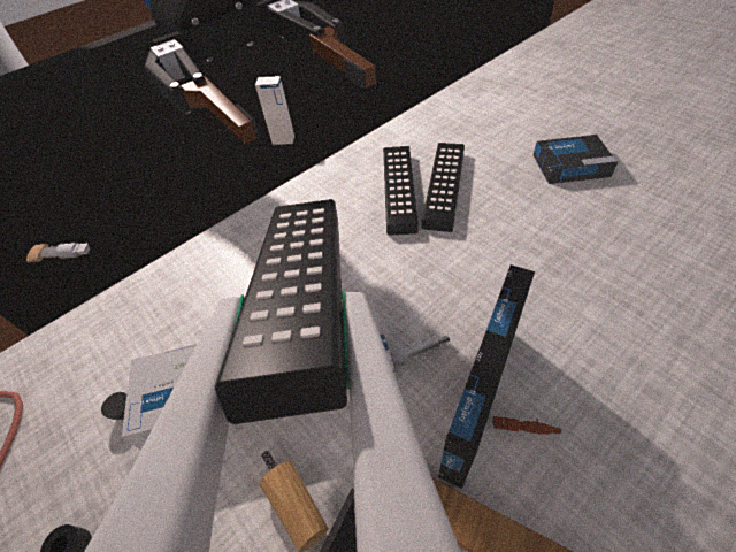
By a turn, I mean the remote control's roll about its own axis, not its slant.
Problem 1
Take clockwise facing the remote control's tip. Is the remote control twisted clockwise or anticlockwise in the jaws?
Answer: Clockwise
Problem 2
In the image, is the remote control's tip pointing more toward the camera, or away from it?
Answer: Away
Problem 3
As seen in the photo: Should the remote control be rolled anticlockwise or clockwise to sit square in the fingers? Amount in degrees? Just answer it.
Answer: Clockwise, 7°
